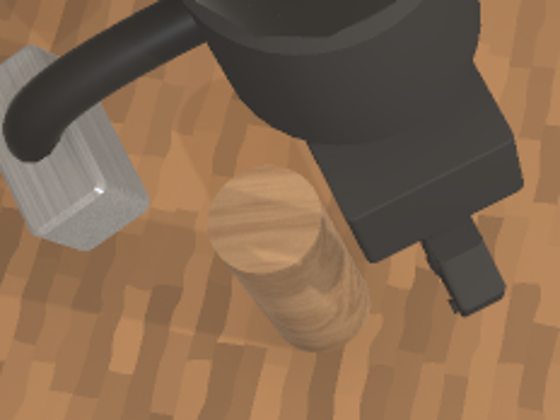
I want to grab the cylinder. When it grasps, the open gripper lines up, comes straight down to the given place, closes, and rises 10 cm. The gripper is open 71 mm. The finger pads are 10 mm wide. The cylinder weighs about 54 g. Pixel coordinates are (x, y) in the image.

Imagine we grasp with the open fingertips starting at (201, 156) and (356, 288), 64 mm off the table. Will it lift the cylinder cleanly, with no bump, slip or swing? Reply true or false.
true
